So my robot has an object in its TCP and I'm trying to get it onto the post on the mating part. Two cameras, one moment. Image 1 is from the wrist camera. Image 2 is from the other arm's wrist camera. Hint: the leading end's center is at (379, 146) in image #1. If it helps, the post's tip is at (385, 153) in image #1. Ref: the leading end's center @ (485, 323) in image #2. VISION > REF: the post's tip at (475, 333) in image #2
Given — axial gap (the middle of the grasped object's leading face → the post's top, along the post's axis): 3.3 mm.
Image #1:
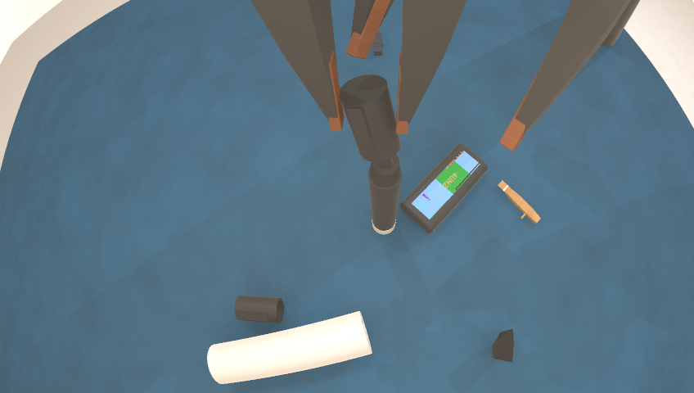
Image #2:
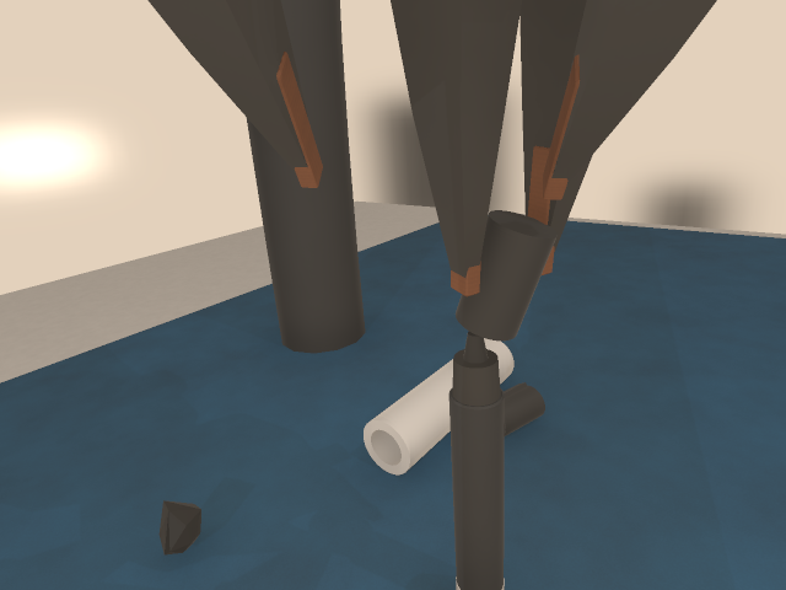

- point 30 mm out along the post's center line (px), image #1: (385, 117)
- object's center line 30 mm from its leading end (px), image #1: (364, 95)
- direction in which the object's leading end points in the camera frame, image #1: [0.27, 0.59, 0.76]
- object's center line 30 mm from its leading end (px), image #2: (518, 235)
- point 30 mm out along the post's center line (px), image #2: (473, 241)
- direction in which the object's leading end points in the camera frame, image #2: [-0.23, 0.87, 0.45]
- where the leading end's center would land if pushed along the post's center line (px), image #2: (486, 332)
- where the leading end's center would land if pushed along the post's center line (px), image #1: (379, 150)
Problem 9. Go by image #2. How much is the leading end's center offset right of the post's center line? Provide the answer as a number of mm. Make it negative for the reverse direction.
3.4
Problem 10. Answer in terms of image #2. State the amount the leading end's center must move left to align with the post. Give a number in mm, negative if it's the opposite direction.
3.4
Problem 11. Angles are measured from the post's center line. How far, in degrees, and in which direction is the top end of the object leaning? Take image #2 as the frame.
18° to the right
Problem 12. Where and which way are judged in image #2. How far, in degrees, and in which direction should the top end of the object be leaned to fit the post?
18° to the left
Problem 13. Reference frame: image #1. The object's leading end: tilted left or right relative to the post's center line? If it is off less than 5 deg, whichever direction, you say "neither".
right
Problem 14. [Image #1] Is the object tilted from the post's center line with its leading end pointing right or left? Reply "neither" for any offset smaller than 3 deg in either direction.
right
